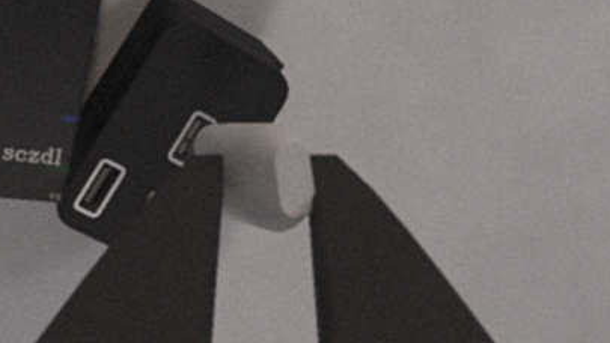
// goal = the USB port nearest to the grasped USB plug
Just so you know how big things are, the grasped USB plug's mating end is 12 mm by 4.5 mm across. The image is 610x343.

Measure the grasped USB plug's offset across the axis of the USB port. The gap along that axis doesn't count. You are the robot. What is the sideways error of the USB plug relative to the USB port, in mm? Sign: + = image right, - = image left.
-0.7 mm

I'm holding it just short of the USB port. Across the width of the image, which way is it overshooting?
To the left.

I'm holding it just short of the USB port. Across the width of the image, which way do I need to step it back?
To the right.

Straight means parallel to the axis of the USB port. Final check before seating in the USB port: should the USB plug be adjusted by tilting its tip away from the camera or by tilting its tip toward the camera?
It should be adjusted by tilting its tip 14° toward the camera.

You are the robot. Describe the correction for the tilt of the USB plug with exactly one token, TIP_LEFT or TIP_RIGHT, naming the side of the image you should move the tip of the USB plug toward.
TIP_RIGHT

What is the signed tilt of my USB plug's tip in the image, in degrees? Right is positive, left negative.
-19°

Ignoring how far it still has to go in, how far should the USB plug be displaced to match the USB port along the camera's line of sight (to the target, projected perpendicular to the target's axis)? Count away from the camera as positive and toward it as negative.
+3.1 mm

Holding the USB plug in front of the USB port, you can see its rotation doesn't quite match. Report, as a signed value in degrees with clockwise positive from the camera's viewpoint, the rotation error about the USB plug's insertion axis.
-35 degrees
